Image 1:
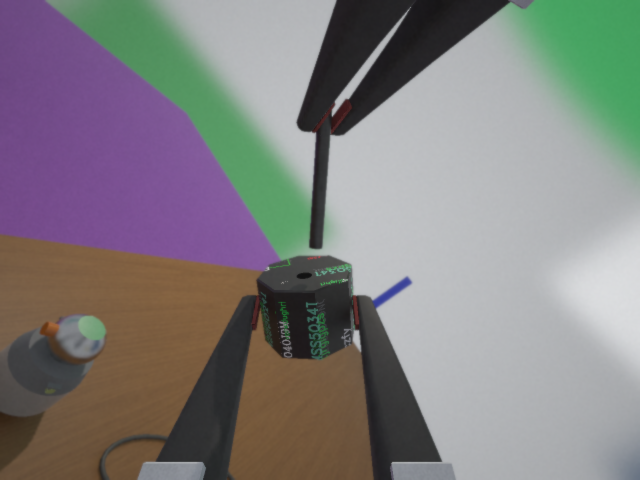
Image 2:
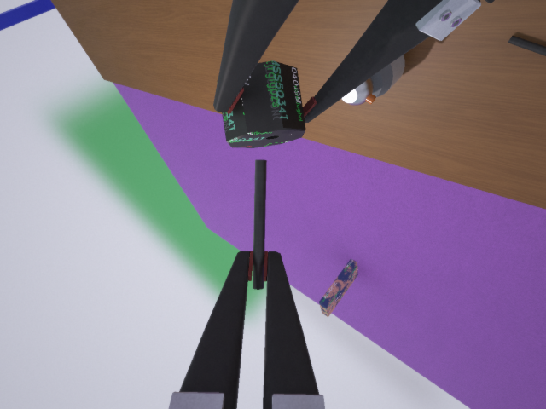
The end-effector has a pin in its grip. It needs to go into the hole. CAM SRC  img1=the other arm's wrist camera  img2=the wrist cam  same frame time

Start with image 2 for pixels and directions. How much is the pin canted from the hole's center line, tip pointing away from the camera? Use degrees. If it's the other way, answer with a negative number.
1
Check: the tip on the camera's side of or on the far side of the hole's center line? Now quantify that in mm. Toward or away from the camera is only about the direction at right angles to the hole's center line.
Far side, 1.1 mm
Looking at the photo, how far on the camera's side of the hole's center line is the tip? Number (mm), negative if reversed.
-1.1
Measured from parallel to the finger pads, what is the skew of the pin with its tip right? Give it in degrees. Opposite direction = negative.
0
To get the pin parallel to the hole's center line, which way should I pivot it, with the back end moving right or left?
Right
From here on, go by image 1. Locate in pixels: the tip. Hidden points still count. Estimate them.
(315,247)
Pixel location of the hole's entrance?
(304,275)
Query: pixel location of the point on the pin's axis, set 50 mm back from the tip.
(323,134)
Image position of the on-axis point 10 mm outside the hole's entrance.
(302,255)
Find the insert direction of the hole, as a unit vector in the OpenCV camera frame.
[0.08, 0.95, 0.30]
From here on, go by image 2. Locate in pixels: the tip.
(260,160)
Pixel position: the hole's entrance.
(272,137)
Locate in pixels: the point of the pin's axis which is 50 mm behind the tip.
(259,251)
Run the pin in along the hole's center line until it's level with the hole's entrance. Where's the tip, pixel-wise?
(257,140)
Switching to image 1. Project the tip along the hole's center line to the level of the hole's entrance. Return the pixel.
(317,270)
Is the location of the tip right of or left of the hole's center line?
Right
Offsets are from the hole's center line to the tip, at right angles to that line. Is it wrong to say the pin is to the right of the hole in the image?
No
